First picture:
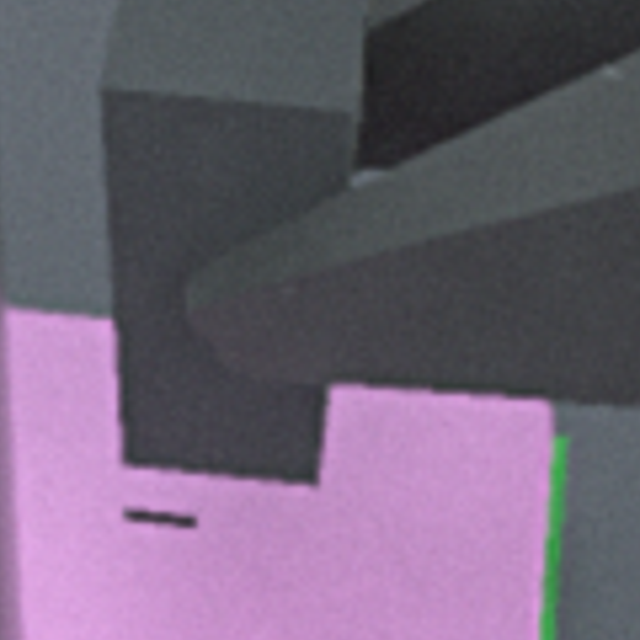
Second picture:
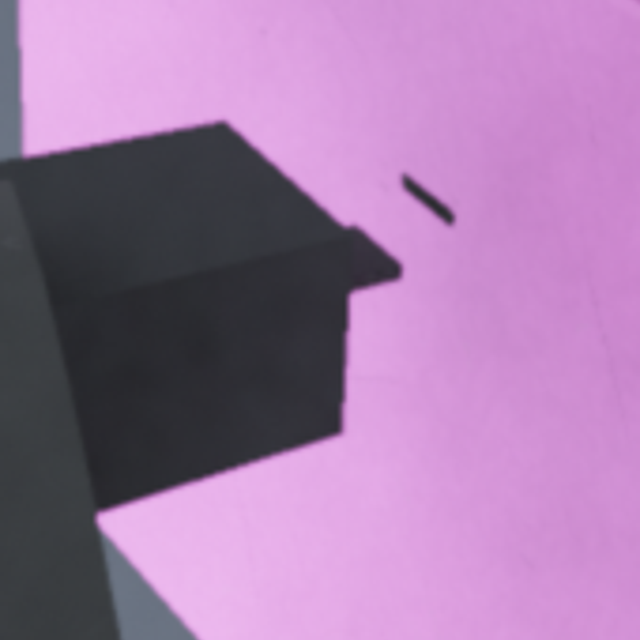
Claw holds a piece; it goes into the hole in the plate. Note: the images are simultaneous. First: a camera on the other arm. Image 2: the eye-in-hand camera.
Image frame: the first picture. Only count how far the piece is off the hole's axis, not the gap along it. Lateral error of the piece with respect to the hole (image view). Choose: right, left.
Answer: Right
